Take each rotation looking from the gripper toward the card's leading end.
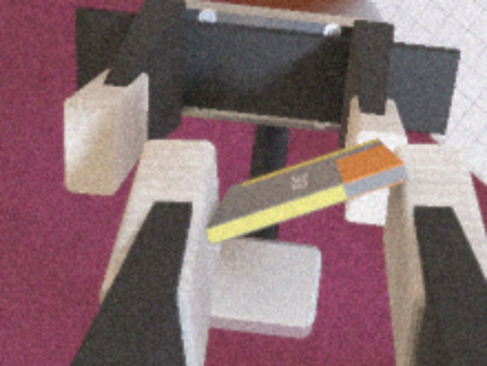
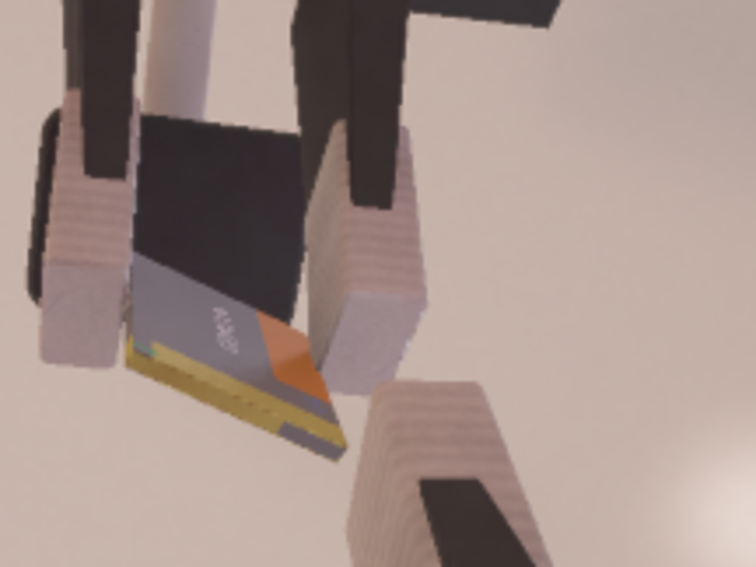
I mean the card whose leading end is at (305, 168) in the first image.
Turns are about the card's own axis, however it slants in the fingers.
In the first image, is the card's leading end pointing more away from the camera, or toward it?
away
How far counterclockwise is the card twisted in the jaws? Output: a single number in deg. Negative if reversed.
+20
